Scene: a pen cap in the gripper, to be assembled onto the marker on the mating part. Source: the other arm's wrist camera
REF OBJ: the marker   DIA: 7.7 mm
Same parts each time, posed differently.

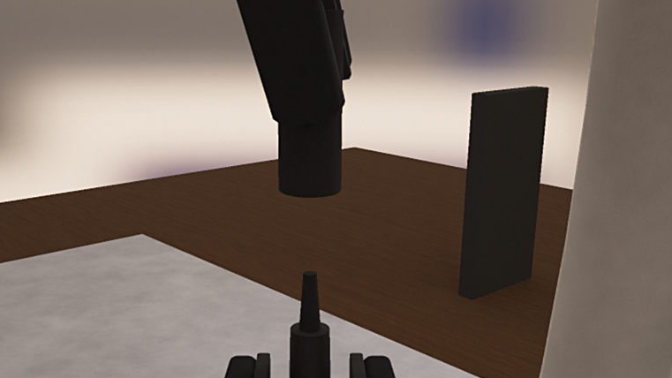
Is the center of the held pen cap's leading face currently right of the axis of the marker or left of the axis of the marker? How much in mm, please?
0.0 mm

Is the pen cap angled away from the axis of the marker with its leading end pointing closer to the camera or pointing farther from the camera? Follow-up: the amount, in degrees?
0 degrees
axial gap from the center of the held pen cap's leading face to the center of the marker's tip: 14.3 mm

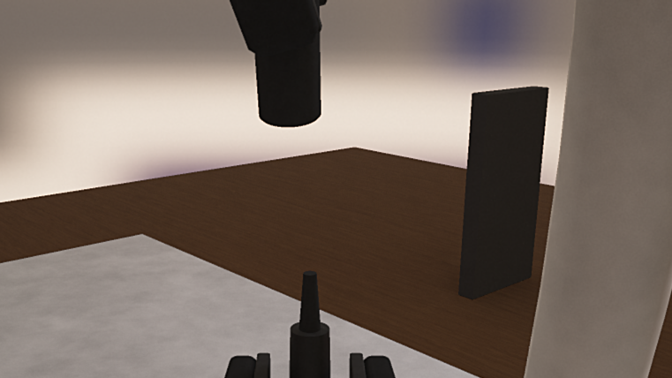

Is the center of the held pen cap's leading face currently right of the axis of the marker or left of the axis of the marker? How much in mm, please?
3.2 mm left

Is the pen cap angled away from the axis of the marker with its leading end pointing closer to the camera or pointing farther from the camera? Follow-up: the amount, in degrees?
15 degrees farther
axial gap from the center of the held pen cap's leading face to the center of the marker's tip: 26.1 mm

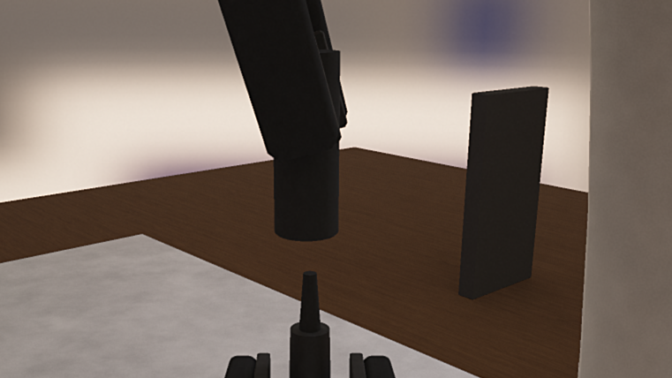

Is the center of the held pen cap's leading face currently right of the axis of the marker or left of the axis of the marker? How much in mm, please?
0.6 mm left

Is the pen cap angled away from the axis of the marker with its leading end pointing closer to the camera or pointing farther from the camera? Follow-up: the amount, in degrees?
0 degrees
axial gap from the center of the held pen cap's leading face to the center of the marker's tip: 8.4 mm

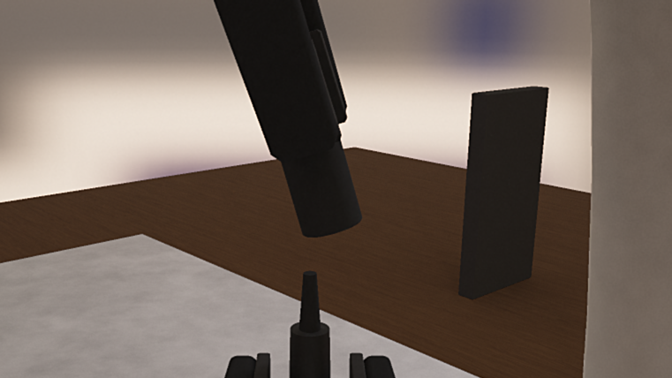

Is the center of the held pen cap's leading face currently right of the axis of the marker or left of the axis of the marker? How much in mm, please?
3.8 mm right

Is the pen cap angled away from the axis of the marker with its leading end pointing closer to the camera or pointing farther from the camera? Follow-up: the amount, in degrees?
3 degrees closer
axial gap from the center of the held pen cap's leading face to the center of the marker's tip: 8.3 mm

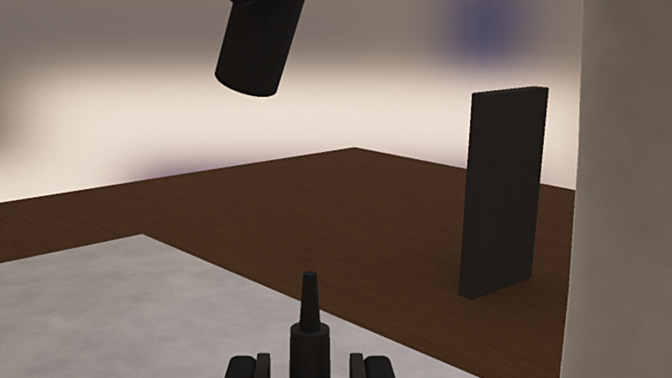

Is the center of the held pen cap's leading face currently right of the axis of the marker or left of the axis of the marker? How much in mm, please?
10.2 mm left

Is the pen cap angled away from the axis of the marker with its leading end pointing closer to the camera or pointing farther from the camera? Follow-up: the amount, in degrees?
13 degrees farther
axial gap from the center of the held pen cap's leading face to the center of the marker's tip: 31.4 mm
